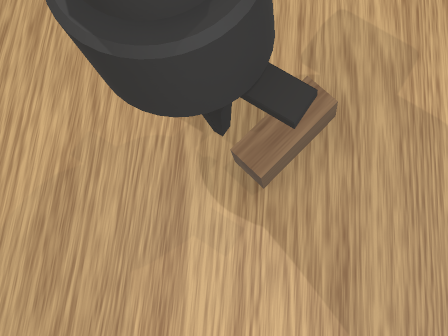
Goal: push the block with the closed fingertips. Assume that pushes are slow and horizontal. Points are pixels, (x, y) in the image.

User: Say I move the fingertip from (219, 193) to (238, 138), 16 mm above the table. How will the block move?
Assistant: It slides, and turns clockwise by about 15° (seen from above).
